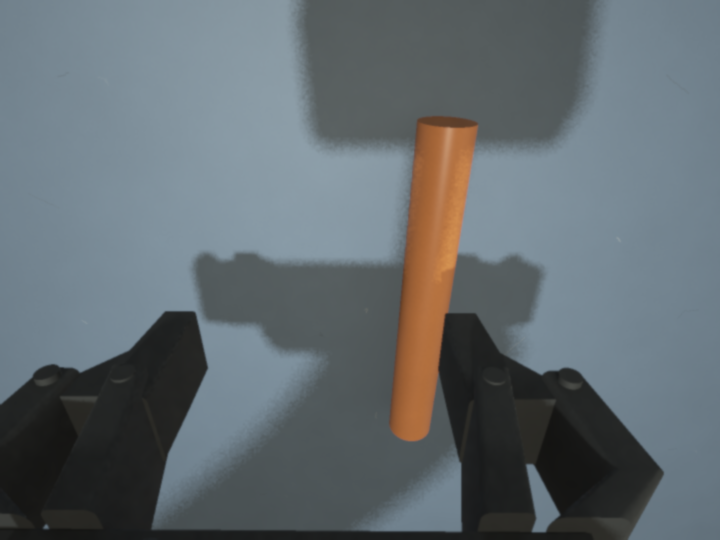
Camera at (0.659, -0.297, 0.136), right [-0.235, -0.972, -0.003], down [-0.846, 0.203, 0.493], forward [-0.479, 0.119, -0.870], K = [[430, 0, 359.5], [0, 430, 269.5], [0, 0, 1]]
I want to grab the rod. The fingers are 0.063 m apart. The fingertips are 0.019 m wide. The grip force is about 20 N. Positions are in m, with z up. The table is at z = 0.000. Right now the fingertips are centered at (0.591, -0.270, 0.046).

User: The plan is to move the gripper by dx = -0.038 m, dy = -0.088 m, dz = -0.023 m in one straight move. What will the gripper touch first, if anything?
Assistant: Nothing

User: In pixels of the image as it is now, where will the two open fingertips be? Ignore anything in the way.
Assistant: (522, 334) and (713, 335)
